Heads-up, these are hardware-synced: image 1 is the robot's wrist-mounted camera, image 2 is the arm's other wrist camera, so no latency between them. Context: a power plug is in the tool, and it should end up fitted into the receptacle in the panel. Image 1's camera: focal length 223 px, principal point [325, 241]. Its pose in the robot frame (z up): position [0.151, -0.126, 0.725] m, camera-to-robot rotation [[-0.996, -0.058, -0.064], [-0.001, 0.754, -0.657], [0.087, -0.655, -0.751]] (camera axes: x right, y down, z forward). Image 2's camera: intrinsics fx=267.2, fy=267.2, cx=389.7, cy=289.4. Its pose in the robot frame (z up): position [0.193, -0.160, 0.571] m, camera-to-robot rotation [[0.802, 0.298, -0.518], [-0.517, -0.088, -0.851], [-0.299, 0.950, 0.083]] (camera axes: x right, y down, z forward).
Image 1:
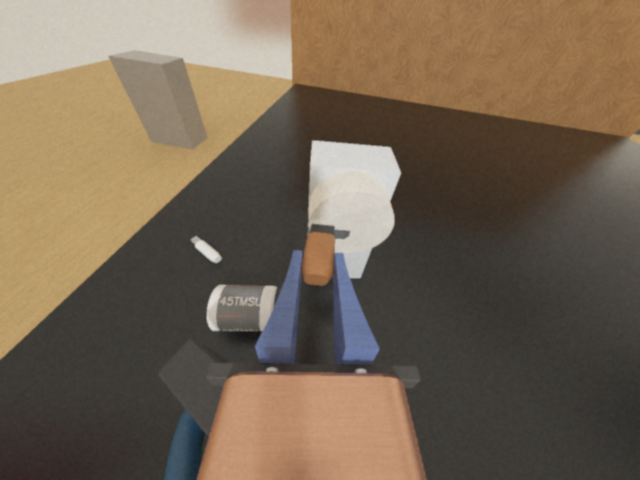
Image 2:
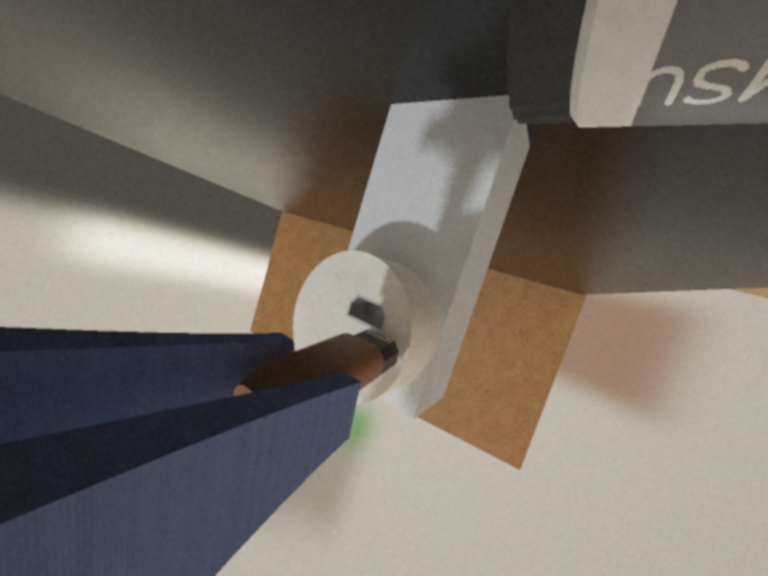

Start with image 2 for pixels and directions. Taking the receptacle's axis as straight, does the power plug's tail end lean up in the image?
no

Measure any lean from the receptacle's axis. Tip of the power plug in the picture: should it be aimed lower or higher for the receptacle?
lower

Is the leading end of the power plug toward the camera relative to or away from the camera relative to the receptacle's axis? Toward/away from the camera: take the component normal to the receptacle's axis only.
toward

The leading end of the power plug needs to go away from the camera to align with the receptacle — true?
yes
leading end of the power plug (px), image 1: [322, 228]
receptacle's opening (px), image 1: [337, 234]
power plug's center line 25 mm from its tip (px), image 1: [319, 249]
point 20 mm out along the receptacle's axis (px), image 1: [337, 253]
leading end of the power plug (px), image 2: [379, 344]
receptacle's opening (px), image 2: [367, 312]
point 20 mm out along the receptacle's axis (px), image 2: [333, 311]
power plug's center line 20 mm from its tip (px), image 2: [346, 361]
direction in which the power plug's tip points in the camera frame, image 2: [0.49, -0.10, 0.87]
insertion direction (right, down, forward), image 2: [0.52, 0.09, 0.85]
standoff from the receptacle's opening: 3 mm
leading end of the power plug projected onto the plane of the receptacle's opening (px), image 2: [383, 343]
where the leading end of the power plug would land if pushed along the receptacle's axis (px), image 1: [322, 225]
